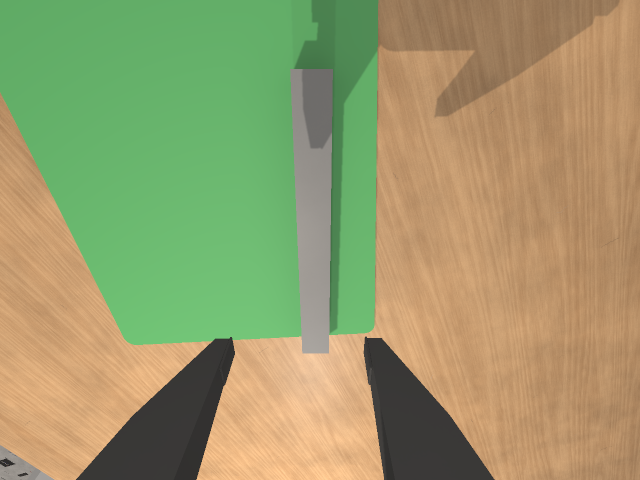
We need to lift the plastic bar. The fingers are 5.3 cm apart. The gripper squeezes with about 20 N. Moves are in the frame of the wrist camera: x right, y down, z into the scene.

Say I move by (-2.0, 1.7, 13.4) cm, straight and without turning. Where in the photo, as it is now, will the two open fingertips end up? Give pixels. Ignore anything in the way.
(254, 310) and (317, 310)

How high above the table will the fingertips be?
1.5 cm

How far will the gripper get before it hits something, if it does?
About 12.7 cm
